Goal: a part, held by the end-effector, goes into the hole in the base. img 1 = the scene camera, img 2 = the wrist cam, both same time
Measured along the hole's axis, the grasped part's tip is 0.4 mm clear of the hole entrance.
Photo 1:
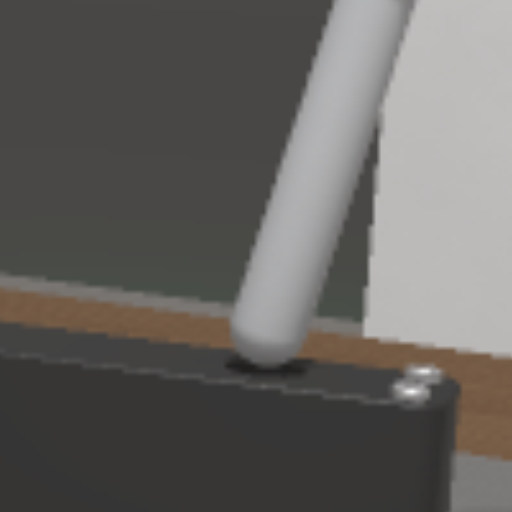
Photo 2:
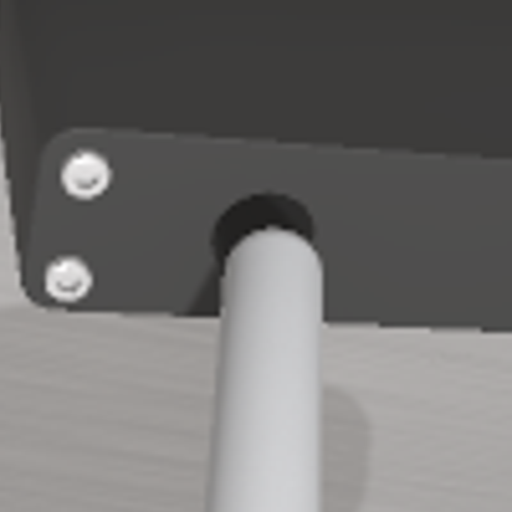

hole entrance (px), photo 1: [265, 368]
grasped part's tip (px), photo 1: [257, 363]
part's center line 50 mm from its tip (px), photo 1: [357, 56]
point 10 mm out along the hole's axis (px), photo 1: [271, 305]
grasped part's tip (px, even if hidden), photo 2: [274, 249]
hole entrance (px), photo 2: [262, 237]
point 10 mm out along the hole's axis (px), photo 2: [279, 286]
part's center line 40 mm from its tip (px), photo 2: [263, 476]
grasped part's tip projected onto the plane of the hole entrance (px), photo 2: [273, 247]
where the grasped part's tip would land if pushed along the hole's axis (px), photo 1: [256, 365]
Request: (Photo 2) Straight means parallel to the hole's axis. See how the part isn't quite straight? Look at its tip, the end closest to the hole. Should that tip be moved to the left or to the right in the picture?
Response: Left
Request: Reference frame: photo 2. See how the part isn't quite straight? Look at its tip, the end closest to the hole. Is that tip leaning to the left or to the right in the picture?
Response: Right
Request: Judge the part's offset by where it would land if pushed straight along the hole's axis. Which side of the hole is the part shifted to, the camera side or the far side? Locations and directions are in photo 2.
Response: The far side, 2.0 mm.
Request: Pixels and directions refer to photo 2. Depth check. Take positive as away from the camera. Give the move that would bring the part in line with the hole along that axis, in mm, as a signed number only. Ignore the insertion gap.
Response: -2.0
